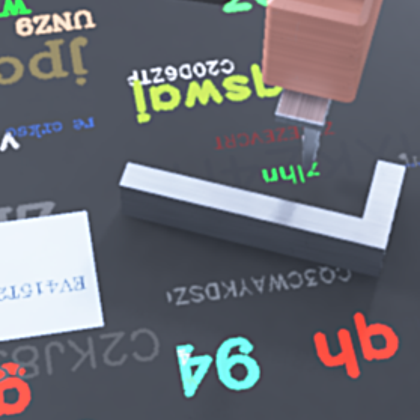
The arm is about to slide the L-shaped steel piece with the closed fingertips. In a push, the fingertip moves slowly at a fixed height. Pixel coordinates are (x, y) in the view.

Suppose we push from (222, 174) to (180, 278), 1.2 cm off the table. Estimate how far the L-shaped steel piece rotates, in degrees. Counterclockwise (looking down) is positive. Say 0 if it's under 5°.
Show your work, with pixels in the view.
In the view, it goes mostly down.
The center of mass is at (280, 217).
The push's line passes left of the center of mass.
Pushing down, left of the center of mass, turns it counterclockwise.
Answer: 35
